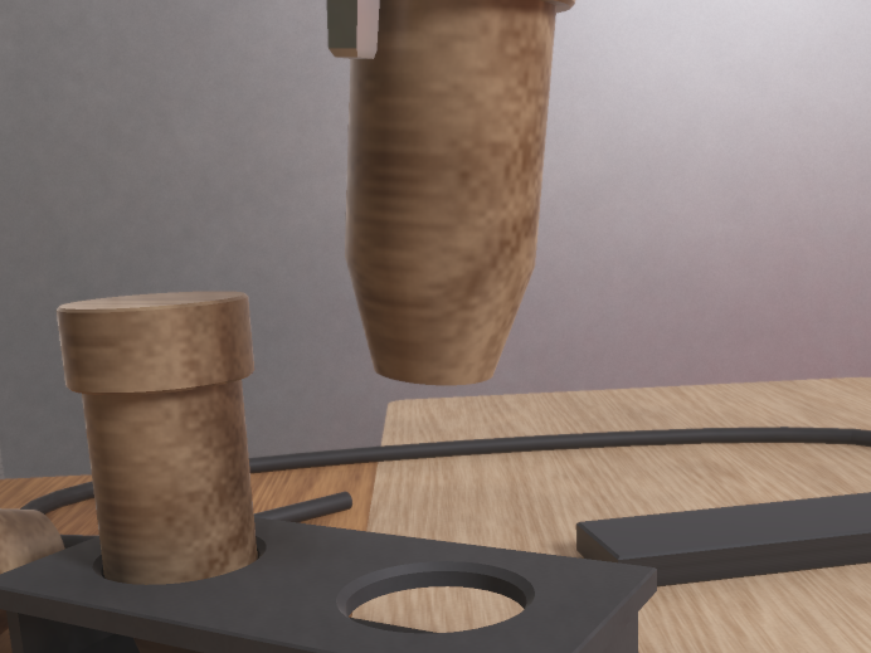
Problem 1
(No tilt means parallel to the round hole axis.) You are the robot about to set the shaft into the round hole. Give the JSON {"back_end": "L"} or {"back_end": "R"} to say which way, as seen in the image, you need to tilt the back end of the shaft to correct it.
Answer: {"back_end": "L"}

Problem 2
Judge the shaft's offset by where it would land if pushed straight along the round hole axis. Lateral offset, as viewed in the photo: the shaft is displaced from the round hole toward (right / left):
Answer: Right

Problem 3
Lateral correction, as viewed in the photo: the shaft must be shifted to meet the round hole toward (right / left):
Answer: Left

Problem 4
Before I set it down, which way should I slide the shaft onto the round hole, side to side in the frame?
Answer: Left

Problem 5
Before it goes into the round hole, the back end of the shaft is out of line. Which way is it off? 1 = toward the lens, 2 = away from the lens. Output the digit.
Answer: 1

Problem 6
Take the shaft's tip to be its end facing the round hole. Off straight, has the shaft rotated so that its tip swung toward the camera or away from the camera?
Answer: Away from the camera

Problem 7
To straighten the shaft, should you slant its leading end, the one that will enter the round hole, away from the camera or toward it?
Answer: toward
